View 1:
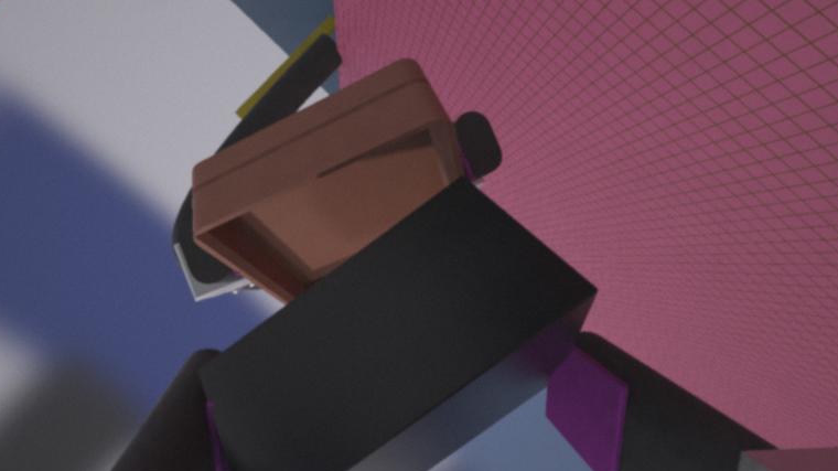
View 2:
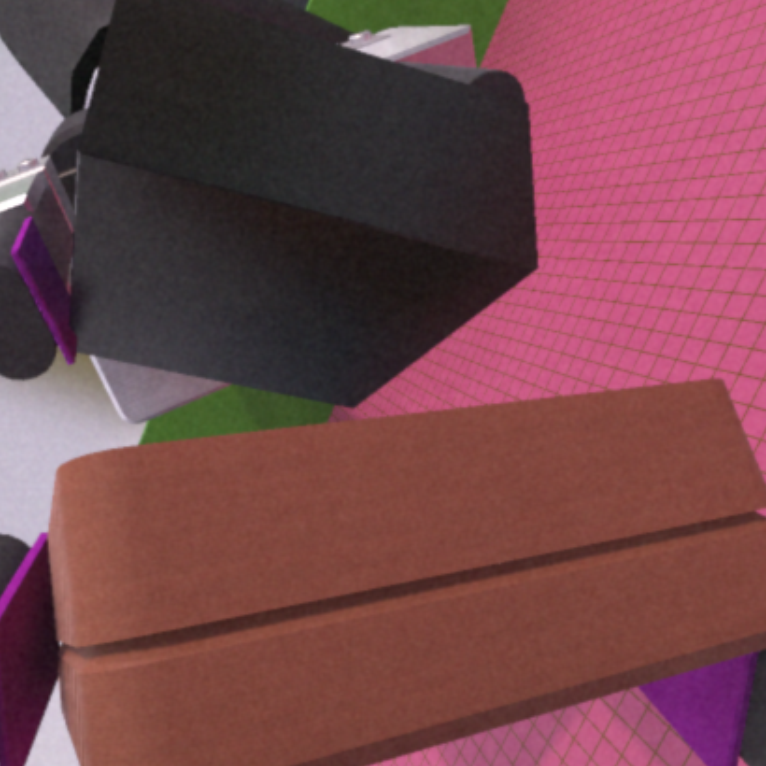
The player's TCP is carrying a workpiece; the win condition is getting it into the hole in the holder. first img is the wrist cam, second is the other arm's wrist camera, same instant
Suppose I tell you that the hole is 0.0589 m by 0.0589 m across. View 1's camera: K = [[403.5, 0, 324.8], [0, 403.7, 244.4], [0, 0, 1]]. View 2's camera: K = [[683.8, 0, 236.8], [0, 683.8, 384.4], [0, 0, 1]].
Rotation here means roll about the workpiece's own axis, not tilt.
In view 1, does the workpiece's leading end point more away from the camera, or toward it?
away
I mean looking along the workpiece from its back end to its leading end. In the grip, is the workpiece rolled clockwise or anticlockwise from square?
anticlockwise
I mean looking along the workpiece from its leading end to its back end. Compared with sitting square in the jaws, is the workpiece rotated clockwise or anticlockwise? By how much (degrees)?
clockwise, 23°
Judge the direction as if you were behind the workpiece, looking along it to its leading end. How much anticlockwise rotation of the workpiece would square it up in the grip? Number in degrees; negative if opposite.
-23
